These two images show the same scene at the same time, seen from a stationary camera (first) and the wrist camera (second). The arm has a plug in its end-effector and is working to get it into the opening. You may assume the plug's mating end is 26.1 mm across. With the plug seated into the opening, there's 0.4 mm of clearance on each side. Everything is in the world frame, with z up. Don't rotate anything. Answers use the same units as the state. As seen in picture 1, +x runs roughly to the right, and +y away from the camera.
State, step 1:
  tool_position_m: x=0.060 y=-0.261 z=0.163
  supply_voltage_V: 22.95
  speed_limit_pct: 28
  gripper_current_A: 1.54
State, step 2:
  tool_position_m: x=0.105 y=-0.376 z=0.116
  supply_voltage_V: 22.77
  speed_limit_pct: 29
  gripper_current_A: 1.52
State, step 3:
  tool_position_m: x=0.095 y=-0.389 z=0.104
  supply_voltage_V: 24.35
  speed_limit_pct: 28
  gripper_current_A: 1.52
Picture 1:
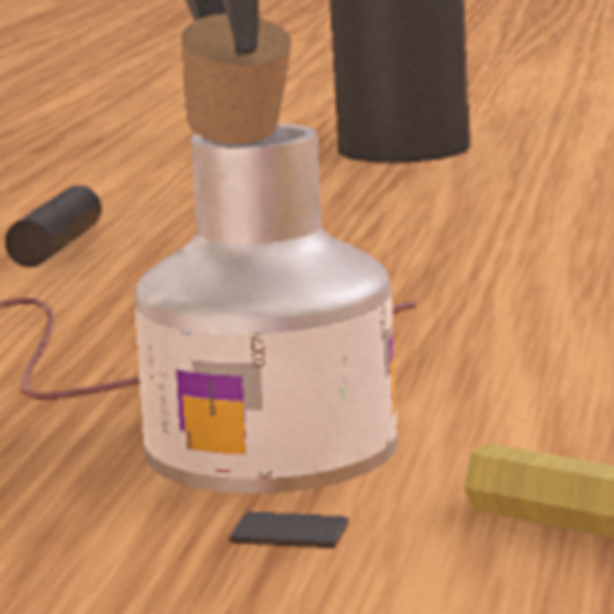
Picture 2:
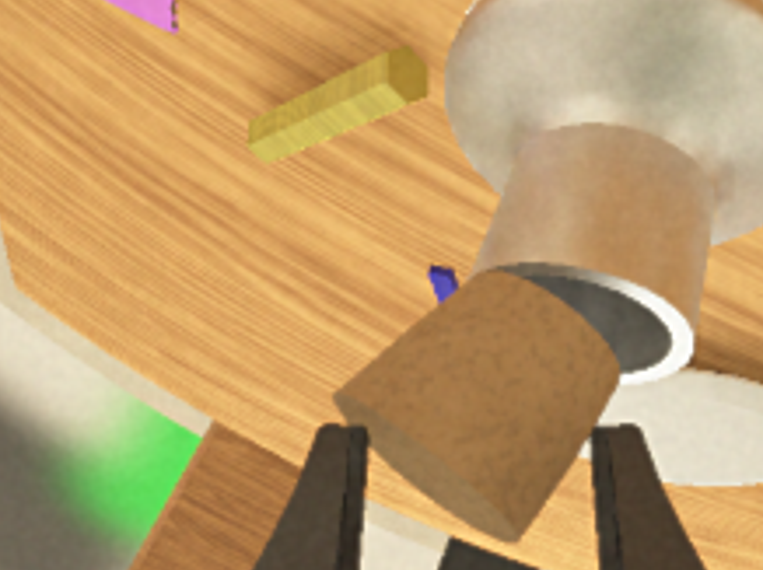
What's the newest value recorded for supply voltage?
24.35 V
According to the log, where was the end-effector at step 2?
x=0.105 y=-0.376 z=0.116
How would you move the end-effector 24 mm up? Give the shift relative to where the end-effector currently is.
x=0.000 y=0.000 z=0.024
